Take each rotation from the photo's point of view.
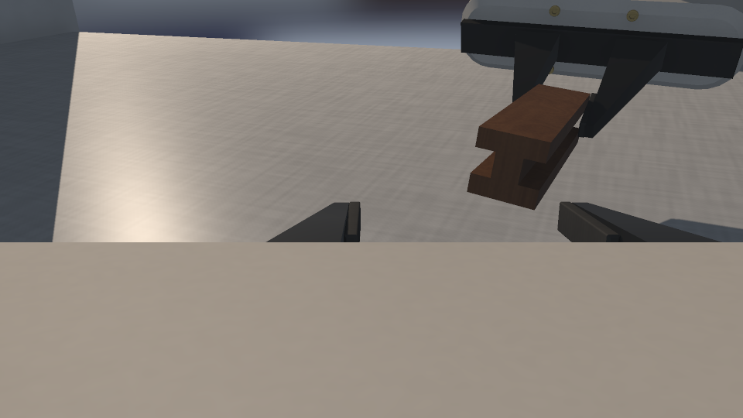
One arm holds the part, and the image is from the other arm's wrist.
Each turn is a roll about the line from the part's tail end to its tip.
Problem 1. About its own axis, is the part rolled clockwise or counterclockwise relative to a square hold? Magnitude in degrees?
clockwise, 4°
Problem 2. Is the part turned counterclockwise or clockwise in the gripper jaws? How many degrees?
clockwise, 4°
